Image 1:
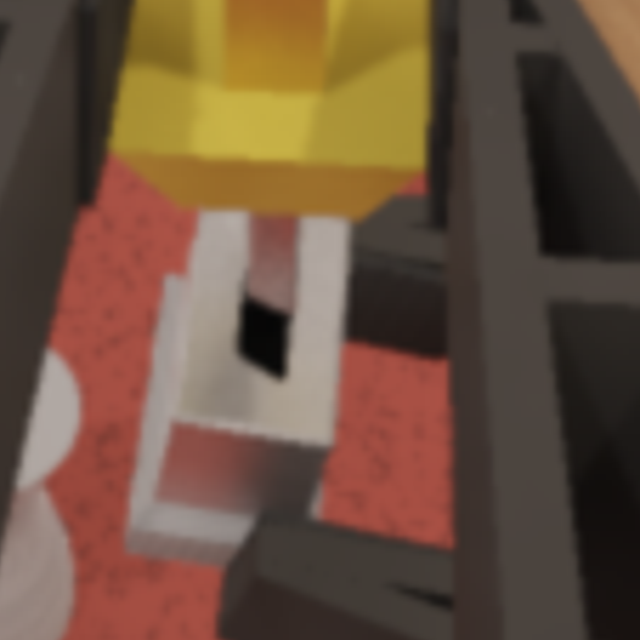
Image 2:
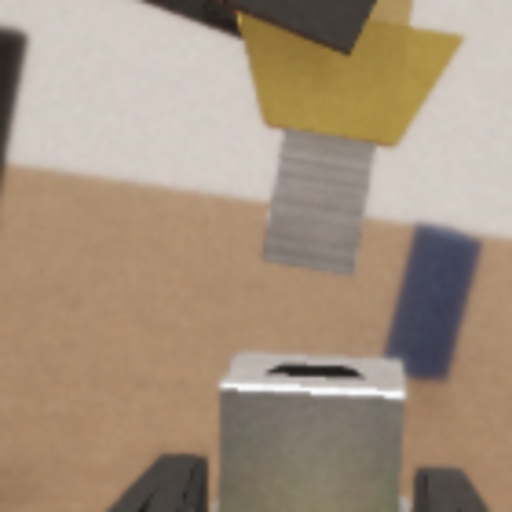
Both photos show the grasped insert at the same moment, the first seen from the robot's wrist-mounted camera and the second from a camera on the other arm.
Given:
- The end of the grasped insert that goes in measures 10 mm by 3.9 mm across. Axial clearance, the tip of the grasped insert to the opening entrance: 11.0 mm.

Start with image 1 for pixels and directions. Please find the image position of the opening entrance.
(266, 312)
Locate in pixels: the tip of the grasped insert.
(275, 256)
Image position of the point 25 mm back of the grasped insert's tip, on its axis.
(279, 25)
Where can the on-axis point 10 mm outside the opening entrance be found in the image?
(284, 249)
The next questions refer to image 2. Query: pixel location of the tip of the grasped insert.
(307, 268)
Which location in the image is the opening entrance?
(315, 371)
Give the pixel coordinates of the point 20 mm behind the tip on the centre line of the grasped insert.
(339, 81)
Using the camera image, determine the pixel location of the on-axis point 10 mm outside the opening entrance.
(318, 279)
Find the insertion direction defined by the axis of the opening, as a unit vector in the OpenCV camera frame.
[-0.03, 0.99, 0.16]
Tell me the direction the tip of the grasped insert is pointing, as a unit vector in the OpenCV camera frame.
[-0.17, 0.99, 0.03]
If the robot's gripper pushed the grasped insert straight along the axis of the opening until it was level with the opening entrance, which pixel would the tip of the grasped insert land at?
(304, 368)
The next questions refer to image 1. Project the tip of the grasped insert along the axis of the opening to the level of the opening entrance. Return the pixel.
(255, 325)
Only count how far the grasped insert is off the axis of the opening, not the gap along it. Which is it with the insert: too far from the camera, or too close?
Too close to the camera, 1.3 mm.
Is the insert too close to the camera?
Yes.
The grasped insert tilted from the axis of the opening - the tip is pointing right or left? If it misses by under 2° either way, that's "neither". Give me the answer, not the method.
right
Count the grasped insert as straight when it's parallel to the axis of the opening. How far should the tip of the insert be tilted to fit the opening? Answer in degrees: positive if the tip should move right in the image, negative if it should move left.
-9°
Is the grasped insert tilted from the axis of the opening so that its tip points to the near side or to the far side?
near side
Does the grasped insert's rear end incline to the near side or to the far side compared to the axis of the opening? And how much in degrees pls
far side, 6°
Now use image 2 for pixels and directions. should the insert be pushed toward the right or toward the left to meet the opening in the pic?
toward the right
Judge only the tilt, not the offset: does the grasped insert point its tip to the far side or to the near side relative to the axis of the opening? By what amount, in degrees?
near side, 8°
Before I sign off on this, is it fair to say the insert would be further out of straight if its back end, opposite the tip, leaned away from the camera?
Yes
